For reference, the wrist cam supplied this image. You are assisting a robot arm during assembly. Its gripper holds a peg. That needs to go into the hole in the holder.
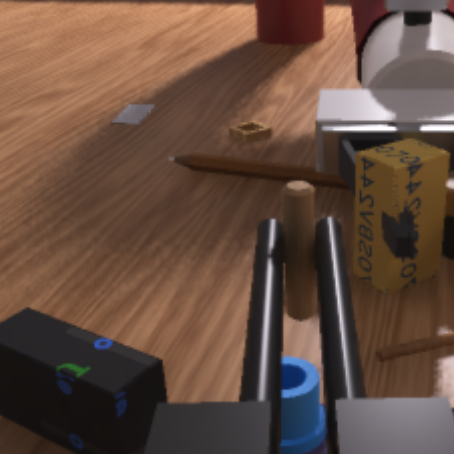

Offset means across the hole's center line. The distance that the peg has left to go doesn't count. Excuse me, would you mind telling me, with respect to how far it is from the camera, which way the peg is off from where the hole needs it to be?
Too far from the camera
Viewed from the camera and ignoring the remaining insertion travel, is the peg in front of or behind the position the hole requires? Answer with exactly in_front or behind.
behind
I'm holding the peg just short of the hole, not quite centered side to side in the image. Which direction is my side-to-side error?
Rightward.
